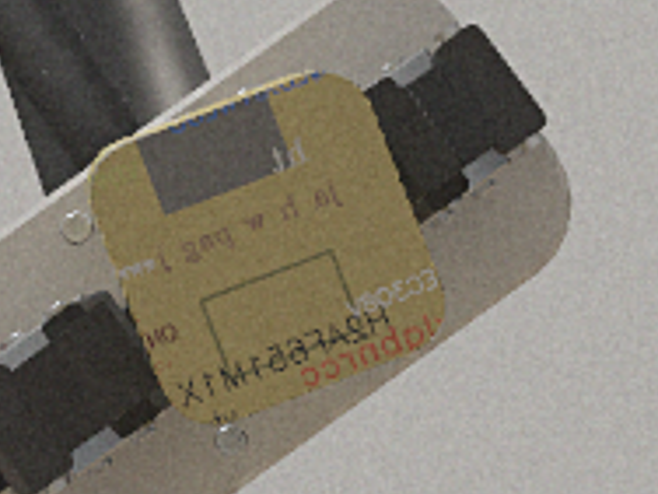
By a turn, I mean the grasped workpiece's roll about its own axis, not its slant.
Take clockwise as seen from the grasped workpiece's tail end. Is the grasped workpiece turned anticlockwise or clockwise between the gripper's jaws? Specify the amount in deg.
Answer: anticlockwise, 14.5°
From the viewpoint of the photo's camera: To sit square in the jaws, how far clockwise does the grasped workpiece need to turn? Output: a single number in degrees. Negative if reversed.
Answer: -14.5
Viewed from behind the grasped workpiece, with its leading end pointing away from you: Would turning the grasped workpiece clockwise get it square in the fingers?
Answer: yes
